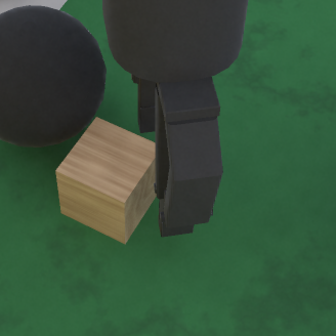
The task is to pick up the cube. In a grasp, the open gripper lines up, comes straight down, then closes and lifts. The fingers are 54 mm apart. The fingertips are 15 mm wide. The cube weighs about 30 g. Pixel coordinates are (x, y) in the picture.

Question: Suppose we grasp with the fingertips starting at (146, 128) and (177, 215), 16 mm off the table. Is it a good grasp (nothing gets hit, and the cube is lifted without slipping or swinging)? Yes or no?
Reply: No
